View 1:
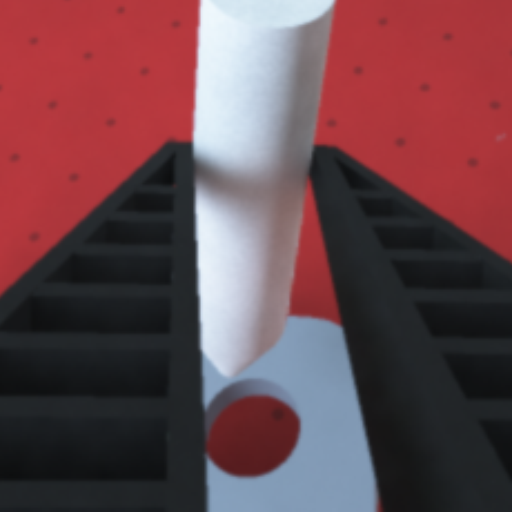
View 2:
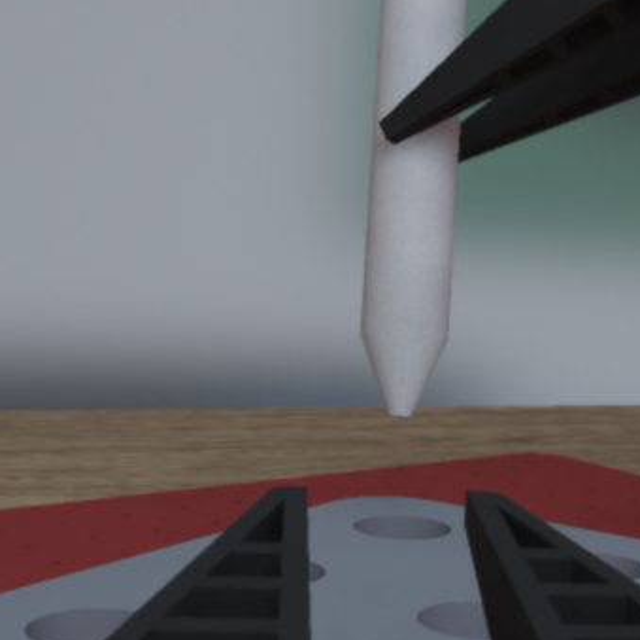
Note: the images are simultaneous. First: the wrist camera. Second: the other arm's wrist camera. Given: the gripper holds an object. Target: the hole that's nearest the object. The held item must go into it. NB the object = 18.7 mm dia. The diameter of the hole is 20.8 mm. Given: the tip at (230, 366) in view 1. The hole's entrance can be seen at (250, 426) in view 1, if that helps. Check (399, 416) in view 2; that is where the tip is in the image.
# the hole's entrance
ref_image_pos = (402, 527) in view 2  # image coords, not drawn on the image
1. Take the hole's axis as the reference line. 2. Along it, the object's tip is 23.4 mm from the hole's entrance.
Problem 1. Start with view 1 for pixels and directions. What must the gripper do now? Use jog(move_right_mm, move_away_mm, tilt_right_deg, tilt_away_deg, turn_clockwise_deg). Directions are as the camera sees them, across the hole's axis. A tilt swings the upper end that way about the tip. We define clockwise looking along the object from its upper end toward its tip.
jog(0.0, -1.6, -13, -1, 0)
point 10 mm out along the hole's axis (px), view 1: (243, 404)
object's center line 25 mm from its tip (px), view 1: (238, 287)
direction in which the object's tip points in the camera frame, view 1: [-0.08, 0.78, 0.62]
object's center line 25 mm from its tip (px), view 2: (406, 298)
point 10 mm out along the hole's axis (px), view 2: (404, 480)
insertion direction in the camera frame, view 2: [-0.04, 1.00, 0.07]
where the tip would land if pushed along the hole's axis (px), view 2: (394, 526)
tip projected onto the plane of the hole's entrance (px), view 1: (248, 419)
